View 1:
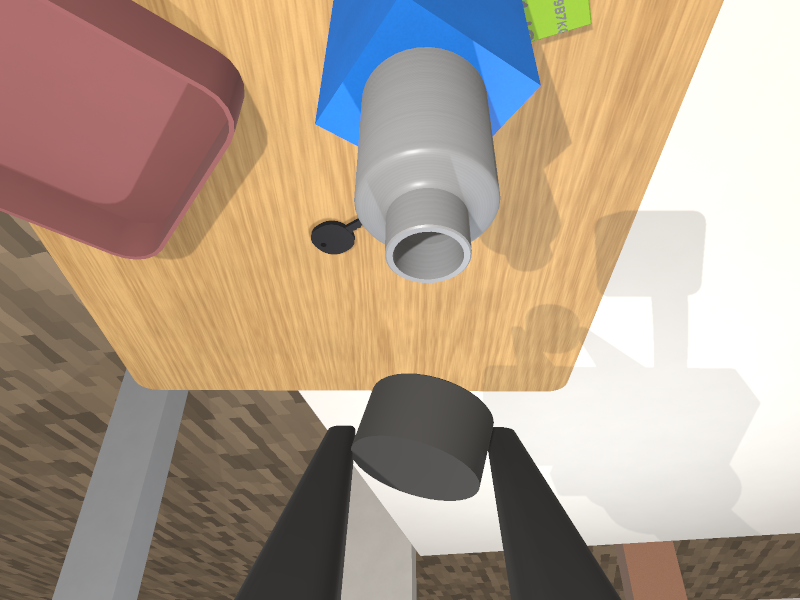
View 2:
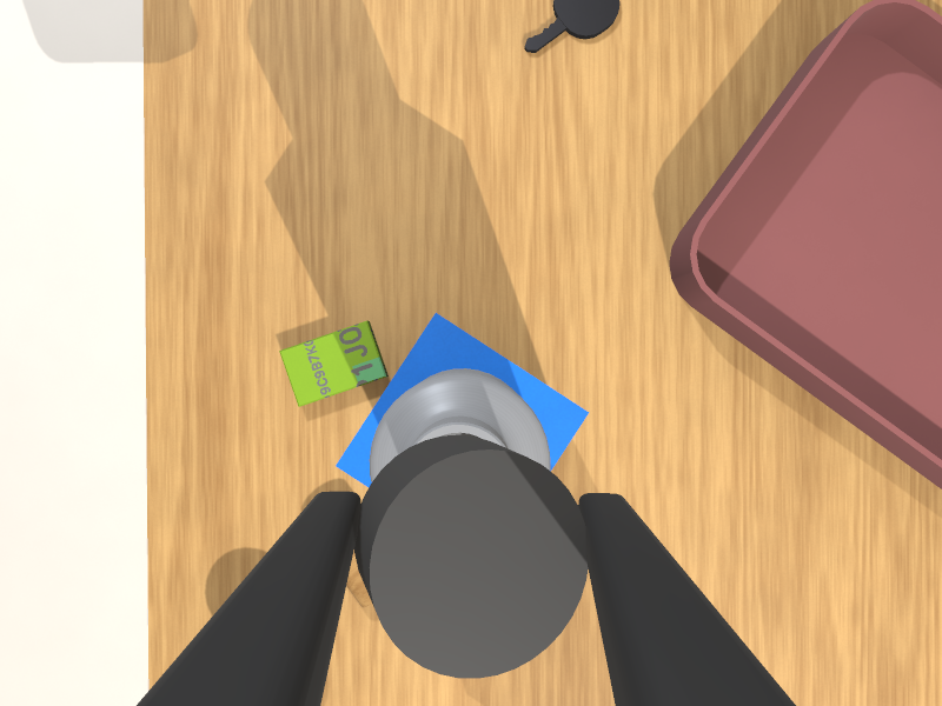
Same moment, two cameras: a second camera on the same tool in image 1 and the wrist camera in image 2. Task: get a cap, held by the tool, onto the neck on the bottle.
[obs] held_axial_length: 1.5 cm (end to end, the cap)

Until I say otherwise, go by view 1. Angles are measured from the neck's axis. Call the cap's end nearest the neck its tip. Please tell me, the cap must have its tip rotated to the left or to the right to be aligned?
To the left.
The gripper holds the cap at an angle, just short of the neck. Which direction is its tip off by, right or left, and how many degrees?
Right, 16 degrees
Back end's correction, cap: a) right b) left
a
